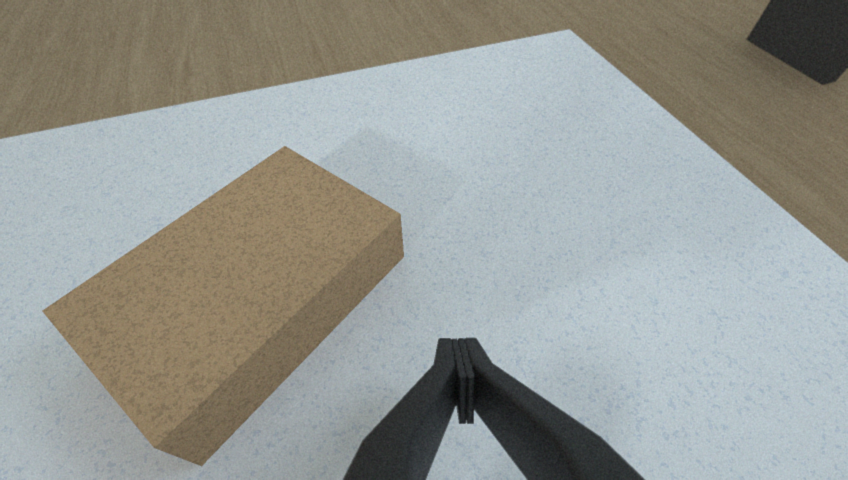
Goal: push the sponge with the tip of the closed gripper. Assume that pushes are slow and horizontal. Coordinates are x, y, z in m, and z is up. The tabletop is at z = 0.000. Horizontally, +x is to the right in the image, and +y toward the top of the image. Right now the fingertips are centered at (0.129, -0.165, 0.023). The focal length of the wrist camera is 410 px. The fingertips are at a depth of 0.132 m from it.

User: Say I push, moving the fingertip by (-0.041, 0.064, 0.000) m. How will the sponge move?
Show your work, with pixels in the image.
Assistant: The push goes from (457, 357) to (350, 209).
In the image, it goes mostly up.
The center of mass is at (250, 279). Projected to the push's height, it's at (242, 267).
The push's line passes right of the center of mass.
Pushing up, right of the center of mass, turns it counterclockwise.
Answer: It slides, and turns counterclockwise by about 20° (seen from above).
